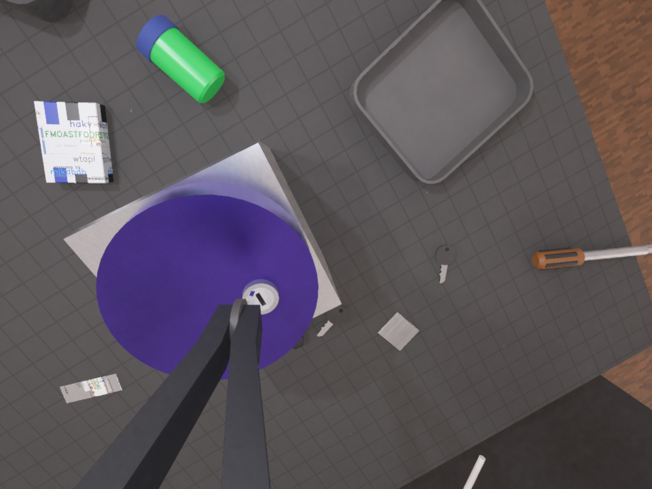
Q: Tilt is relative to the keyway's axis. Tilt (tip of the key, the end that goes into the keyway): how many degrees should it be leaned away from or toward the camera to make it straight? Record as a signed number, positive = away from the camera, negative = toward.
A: -5°
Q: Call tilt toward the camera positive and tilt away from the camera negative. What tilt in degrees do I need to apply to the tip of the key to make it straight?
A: +5°
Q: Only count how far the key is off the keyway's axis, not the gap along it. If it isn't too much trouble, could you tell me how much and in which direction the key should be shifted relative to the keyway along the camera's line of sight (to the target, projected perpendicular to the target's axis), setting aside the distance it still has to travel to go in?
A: 8.8 mm away from the camera
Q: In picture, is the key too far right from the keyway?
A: No
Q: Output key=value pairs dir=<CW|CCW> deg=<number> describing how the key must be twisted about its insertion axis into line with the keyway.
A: dir=CCW deg=25
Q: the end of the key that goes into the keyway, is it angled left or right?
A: right
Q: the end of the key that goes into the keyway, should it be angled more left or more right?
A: left
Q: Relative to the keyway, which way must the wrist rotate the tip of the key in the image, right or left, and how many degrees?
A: Left, 11 degrees
